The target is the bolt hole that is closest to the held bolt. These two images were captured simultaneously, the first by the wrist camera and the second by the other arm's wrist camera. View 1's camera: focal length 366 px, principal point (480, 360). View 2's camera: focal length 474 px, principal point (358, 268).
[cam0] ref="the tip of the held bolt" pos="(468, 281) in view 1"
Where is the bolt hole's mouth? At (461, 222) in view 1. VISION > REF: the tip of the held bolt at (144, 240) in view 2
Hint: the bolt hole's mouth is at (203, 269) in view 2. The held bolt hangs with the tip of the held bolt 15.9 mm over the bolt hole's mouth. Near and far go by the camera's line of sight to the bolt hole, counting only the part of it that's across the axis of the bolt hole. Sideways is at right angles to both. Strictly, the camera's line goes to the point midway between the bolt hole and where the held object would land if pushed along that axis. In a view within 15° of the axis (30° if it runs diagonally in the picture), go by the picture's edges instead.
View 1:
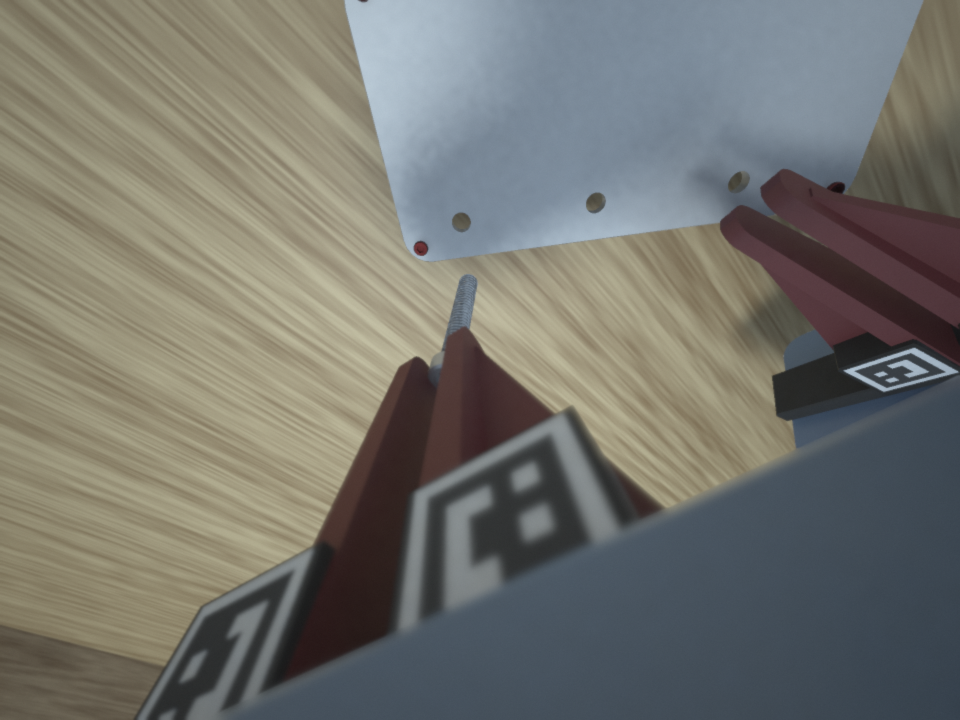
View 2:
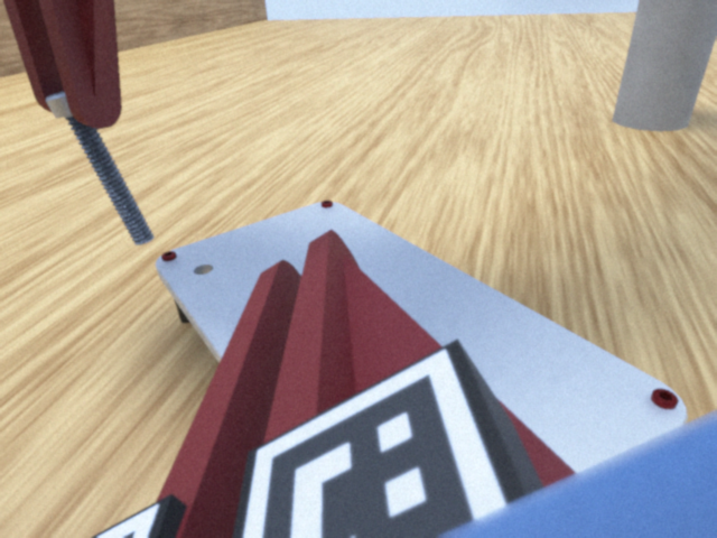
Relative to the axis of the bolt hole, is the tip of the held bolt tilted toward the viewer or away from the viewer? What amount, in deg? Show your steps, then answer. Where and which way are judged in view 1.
If it were straight, the held bolt would be seen about 22° from end-on
It's seen about 32° from end-on
Its back end leans 32 - 22 = 10° away from the viewer, so its tip points toward the viewer
So: toward, 10°
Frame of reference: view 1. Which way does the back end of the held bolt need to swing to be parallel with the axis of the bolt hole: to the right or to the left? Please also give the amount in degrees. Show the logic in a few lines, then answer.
Tip at (468, 281)
20 mm back along its center line: (460, 320)
If it were straight, that would be at (466, 310)
The difference has a component of 4.4 px to the left
At about 3.74 px/mm, that's 4.4 / 3.74 = 1.2 mm
Its back end leans asin(1.2 / 20) = 3° that way, so its tip points to the right
So: right, 3°
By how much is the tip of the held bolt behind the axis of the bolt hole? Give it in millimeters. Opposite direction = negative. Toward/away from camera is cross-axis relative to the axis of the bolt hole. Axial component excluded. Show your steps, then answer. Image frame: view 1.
View 1: tip at (468, 281), bolt hole at (461, 222)
View 2: tip at (144, 240), bolt hole at (203, 269)
Let g be the gap along the axis, d the offset away from view 1's camera, and s the offset to the right in view 1
s ≈ 4.8 mm
In view 1 it looks 16.4 mm out along the axis: 0.23 g + 0.97 d - 0.08 s = 16.4
In view 2 it looks 11.9 mm out along the axis: 0.87 g + 0.03 d - 0.49 s = 11.9
Solving: g = 15.9 mm, d = 13.5 mm
So: 13.5
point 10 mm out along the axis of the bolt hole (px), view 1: (459, 230)
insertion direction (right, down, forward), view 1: [0.01, -0.56, 0.83]
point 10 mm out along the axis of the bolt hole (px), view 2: (196, 242)
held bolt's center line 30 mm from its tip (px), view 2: (90, 140)
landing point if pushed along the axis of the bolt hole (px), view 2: (159, 286)
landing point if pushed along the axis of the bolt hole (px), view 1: (470, 264)
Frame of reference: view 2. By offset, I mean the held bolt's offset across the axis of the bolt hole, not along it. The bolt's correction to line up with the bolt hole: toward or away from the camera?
Away
